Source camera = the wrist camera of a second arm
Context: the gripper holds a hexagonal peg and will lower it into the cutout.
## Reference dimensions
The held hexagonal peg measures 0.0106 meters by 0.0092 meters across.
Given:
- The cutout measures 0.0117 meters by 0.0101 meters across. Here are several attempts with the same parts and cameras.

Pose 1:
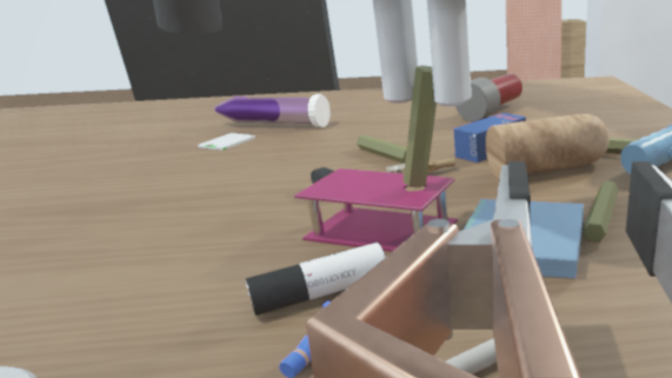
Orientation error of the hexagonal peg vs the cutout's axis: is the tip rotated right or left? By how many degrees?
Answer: left, 11°

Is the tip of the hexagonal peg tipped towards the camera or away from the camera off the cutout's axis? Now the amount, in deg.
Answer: away, 6°

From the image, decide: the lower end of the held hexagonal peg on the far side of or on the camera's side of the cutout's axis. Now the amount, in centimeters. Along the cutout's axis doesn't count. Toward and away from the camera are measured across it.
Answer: 0.0 cm

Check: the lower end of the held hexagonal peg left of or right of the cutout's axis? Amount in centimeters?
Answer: 0.0 cm
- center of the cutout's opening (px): (414, 186)
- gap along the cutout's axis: 0.2 cm

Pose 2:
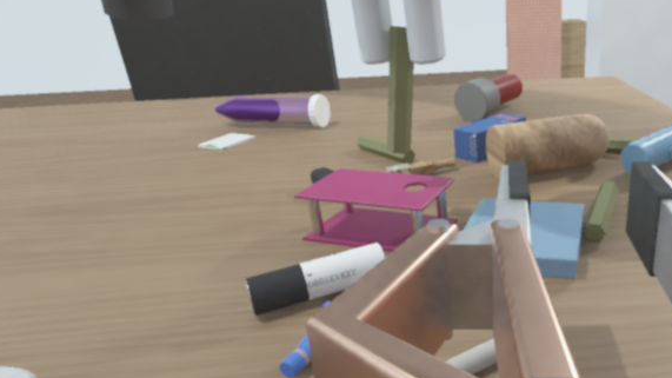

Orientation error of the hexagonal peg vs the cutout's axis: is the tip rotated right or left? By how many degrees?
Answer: left, 8°

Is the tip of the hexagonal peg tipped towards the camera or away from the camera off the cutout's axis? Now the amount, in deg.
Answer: towards, 2°

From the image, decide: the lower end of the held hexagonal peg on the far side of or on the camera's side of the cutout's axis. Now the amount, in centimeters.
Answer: far side, 0.3 cm

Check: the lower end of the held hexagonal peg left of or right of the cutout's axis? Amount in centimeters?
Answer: left, 0.6 cm
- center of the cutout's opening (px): (414, 186)
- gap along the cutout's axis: 1.7 cm

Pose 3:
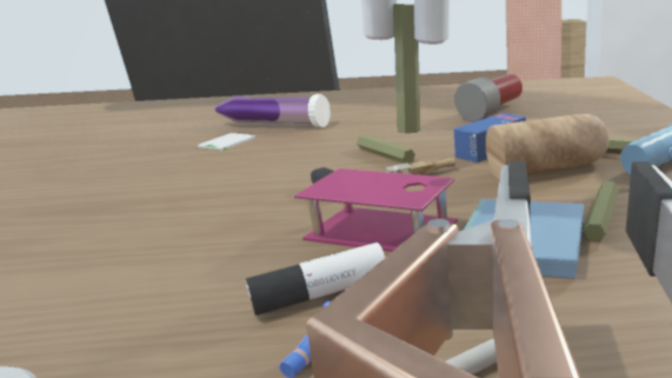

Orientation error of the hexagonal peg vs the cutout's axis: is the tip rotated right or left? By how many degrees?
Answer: left, 4°

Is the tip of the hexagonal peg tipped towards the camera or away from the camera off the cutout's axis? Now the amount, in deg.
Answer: towards, 5°

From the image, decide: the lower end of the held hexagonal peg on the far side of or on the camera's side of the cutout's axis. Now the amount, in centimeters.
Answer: far side, 0.4 cm

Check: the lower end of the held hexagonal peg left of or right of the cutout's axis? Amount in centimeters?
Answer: 0.0 cm
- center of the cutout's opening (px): (414, 186)
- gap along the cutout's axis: 2.5 cm

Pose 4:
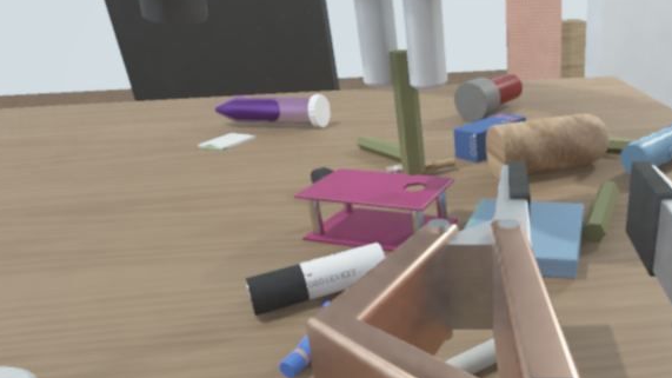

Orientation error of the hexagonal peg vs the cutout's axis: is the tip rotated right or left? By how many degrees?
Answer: 0°

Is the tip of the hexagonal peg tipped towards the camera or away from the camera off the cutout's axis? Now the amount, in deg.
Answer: 0°

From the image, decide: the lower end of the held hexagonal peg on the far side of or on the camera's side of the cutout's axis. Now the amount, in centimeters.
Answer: 0.0 cm

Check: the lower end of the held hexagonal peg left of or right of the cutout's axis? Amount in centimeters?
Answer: 0.0 cm
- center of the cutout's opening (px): (414, 186)
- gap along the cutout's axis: 0.7 cm
